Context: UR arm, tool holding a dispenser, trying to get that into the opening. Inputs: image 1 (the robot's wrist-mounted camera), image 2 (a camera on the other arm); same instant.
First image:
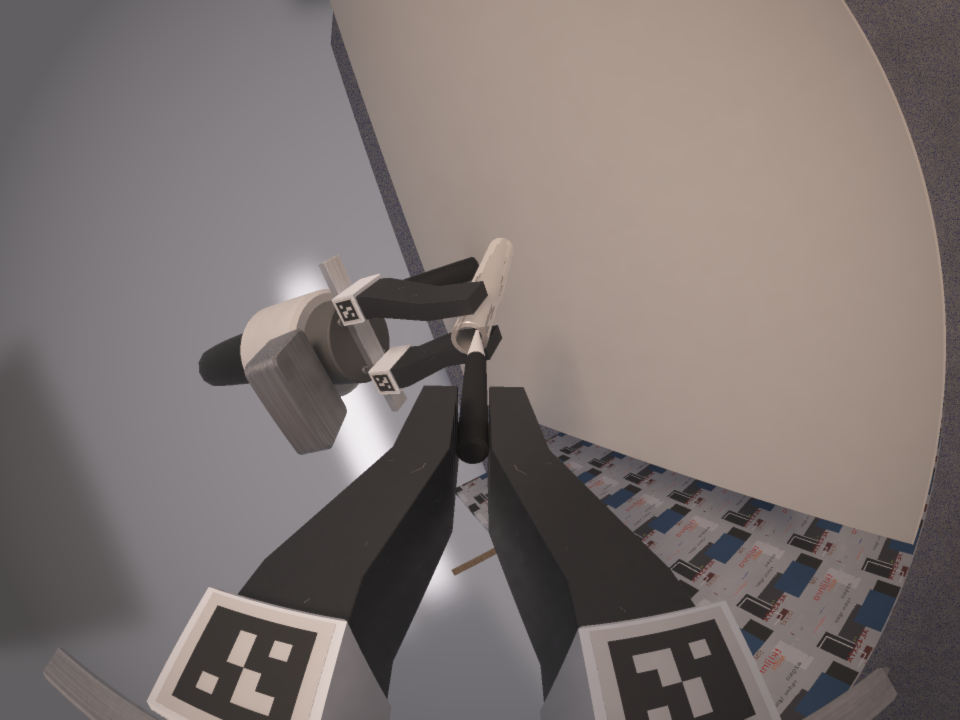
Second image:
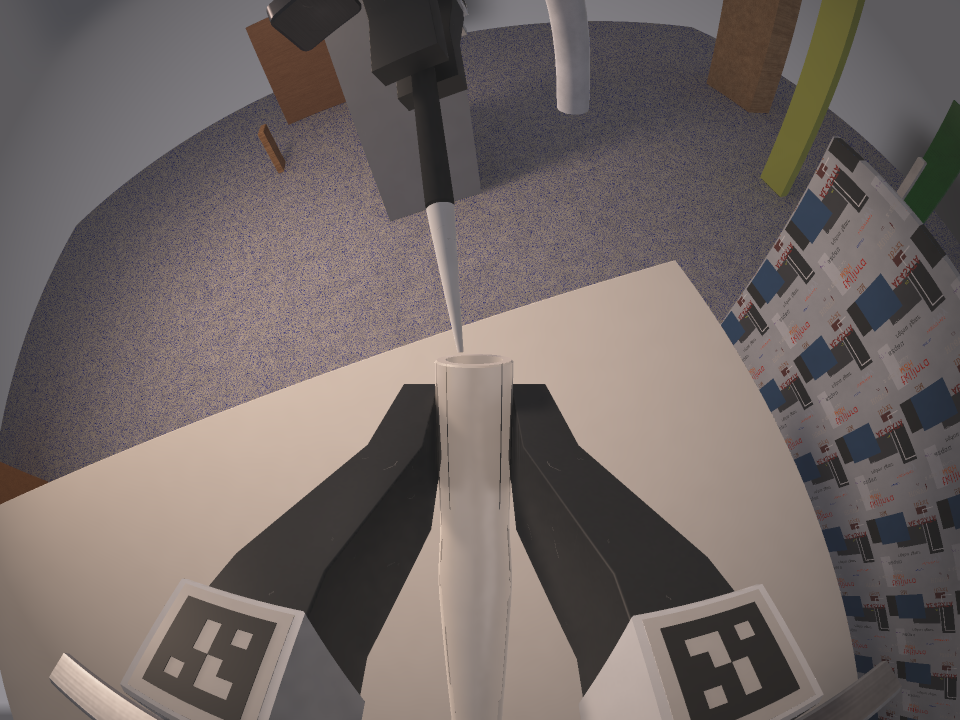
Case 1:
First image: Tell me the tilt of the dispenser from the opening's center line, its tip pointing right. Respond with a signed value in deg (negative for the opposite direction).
-4

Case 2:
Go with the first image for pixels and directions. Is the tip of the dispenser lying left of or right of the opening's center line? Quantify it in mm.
2.4 mm right

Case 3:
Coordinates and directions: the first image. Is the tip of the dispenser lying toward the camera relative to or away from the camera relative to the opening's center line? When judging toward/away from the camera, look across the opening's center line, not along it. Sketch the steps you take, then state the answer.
The first image: tip at (477, 331), opening at (469, 338)
The second image: tip at (460, 352), opening at (474, 359)
Let g be the gap along the axis, d the offset away from the first image's camera, and s the offset to the right in the first image
s ≈ 2.4 mm
In the first image it looks -4.5 mm out along the axis: 0.51 g + 0.86 d - 0.01 s = -4.5
In the second image it looks 1.6 mm out along the axis: 0.99 g - 0.09 d + 0.12 s = 1.6
Solving: g = 0.8 mm, d = -5.7 mm
=> toward

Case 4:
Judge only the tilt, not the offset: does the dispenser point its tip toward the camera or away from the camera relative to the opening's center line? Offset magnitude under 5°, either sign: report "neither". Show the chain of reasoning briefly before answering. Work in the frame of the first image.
If it were straight, the dispenser would be seen about 29° from end-on
It's seen about 16° from end-on
Its back end leans 29 - 16 = 13° toward the camera, so its tip points away from the camera
=> away

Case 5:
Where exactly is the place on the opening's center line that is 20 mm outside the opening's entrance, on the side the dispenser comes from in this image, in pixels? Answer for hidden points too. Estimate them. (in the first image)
(461, 361)

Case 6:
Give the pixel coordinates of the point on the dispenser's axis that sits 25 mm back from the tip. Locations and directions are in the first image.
(476, 349)

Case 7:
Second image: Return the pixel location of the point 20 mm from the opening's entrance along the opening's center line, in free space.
(474, 269)

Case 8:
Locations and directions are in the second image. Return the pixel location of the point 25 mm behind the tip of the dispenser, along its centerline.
(446, 252)

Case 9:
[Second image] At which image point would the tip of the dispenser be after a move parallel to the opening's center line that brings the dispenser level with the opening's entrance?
(460, 355)

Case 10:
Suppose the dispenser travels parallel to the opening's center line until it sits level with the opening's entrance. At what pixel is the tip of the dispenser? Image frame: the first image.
(477, 330)
